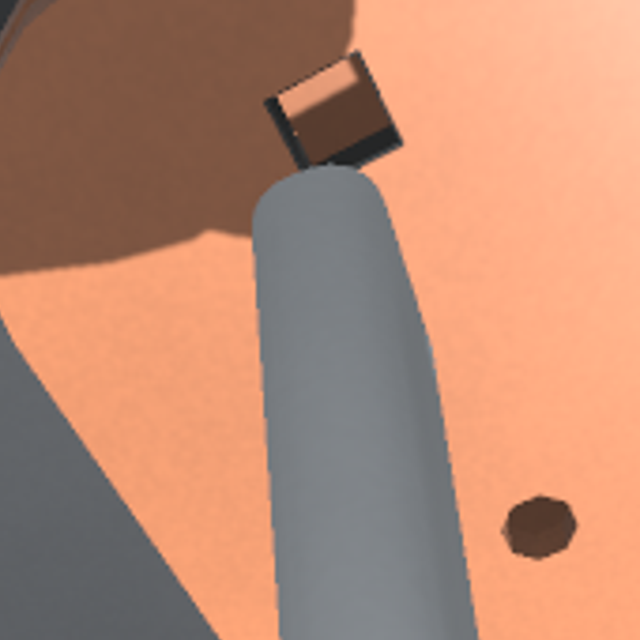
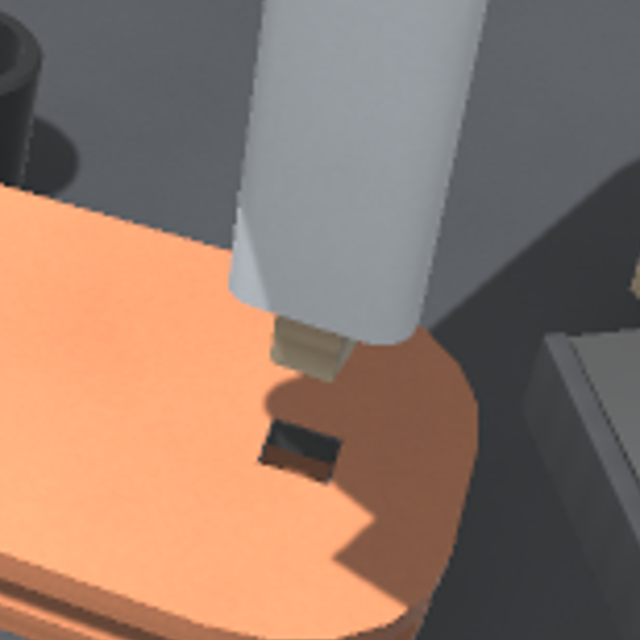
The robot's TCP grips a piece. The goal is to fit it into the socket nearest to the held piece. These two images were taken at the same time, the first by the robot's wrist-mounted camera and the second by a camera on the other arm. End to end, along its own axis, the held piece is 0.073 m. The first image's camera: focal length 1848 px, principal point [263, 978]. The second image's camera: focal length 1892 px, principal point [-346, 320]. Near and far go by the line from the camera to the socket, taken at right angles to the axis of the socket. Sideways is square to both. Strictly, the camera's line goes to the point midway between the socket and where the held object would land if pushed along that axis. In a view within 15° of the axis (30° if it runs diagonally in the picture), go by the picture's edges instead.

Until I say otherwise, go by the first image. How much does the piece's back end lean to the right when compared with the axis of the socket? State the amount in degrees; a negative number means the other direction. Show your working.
Tip at [338, 231]
30 mm back along its center line: [381, 596]
If it were straight, that would be at [352, 549]
The difference has a component of 26.5 px to the right
At about 21.86 px/mm, that's 26.5 / 21.86 = 1.2 mm
Its back end leans asin(1.2 / 30) = 2° that way, so its tip points to the left
So: 2

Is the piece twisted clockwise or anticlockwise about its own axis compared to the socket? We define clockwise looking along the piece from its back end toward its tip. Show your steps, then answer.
Across its tip, its midline runs from [297, 245] to [378, 217]
Matched to the socket, that would run from [300, 250] to [376, 212]
So it's rolled about 9° clockwise
So: clockwise

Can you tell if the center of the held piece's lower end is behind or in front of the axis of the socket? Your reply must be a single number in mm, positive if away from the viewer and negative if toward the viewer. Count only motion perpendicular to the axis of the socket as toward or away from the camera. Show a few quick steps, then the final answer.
The first image: tip at [338, 231], socket at [334, 123]
The second image: tip at [312, 357], socket at [300, 450]
Let g be the gap along the axis, d the offset away from the first image's camera, and s the offset to the right in the first image
s ≈ -0.1 mm
In the first image it looks 5.5 mm out along the axis: 0.4 g + 0.92 d = 5.5
In the second image it looks 7.9 mm out along the axis: 0.73 g + 0.28 d - 0.62 s = 7.9
Solving: g = 10.1 mm, d = 1.6 mm
So: 1.6

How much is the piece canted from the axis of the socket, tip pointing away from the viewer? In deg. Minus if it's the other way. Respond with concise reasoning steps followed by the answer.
Tip at [338, 231]
30 mm back along its center line: [381, 596]
If it were straight, that would be at [352, 549]
The difference has a component of 50.6 px away from the viewer
At about 18.04 px/mm, that's 50.6 / 18.04 = 2.8 mm
Its back end leans asin(2.8 / 30) = 5° that way, so its tip points toward the viewer
So: -5
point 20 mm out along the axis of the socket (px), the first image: [342, 293]
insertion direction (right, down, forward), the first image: [0.00, -0.75, 0.66]
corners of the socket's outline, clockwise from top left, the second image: [274, 419], [340, 440], [326, 483], [259, 461]
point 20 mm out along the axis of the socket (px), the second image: [356, 279]
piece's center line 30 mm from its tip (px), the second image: [363, 56]
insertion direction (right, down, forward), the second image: [0.00, 0.74, 0.67]
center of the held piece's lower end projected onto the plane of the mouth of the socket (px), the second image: [286, 440]
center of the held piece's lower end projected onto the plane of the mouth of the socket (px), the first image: [334, 150]
